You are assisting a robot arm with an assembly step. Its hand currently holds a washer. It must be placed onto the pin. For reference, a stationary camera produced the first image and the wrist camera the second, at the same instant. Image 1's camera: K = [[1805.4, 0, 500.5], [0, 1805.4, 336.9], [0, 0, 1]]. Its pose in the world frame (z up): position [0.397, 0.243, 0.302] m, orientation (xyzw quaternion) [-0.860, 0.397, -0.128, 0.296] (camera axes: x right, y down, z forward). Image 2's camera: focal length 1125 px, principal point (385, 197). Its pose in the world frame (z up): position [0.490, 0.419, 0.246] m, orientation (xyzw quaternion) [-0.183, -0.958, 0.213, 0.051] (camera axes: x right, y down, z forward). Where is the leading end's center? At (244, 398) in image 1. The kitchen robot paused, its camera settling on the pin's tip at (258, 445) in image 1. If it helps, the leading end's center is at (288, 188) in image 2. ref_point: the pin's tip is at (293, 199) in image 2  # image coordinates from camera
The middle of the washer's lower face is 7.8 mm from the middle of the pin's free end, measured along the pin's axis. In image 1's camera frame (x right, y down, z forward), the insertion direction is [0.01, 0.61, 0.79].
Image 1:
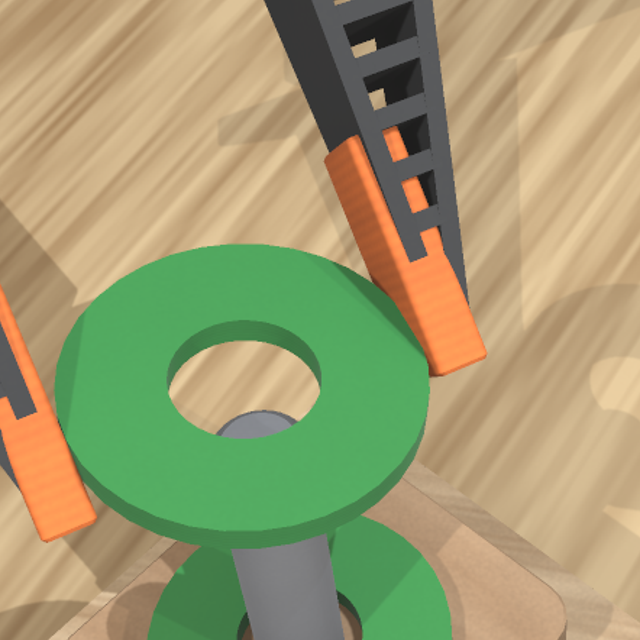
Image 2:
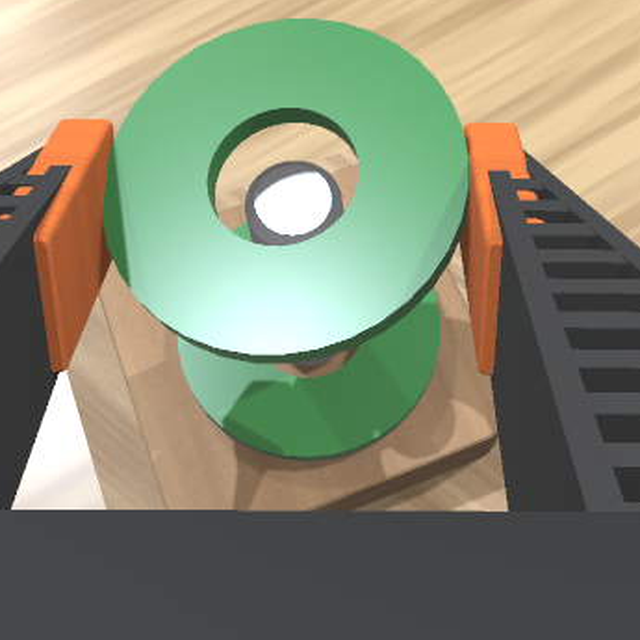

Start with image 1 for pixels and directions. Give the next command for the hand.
Swing the washer's rear end 7° left, pivoting on its leading end. Move the washer 2.1 mm toward the camera. Then slide it straight on.
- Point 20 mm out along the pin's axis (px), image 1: (238, 352)
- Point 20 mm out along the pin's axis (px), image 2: (284, 128)
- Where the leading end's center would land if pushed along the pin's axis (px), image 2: (292, 214)
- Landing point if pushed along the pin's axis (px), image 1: (252, 433)
